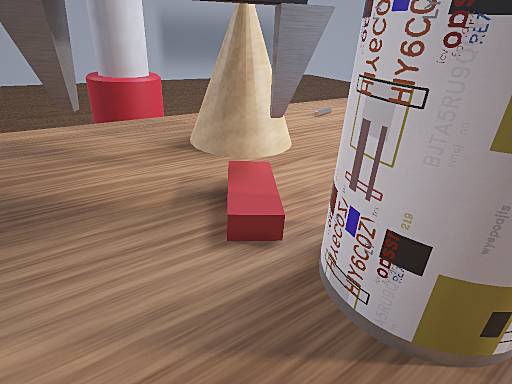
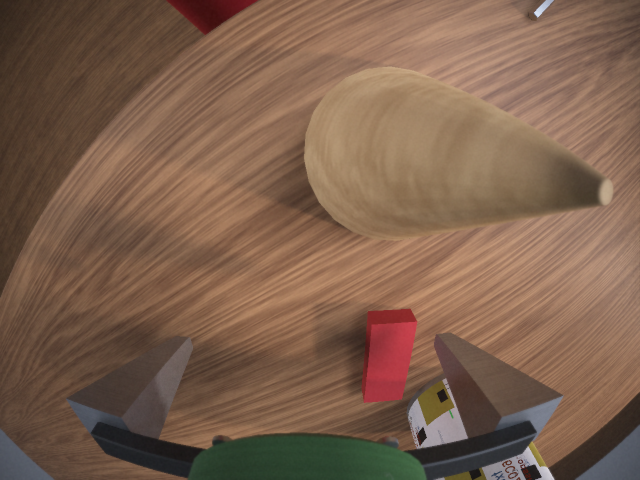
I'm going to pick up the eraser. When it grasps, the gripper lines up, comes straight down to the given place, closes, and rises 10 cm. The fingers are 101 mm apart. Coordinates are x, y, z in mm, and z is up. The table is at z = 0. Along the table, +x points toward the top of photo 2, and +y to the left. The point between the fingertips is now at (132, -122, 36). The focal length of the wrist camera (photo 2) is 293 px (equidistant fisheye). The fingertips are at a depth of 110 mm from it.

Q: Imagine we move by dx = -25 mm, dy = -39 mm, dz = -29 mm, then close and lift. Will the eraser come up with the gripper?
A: Yes
